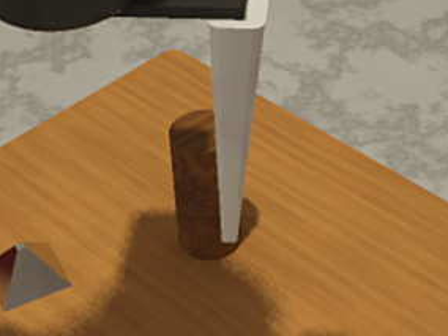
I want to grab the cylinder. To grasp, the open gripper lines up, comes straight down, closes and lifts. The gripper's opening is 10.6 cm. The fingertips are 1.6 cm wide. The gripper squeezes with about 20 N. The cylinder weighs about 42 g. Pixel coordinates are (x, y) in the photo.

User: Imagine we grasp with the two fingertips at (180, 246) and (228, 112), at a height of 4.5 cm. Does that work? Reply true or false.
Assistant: true
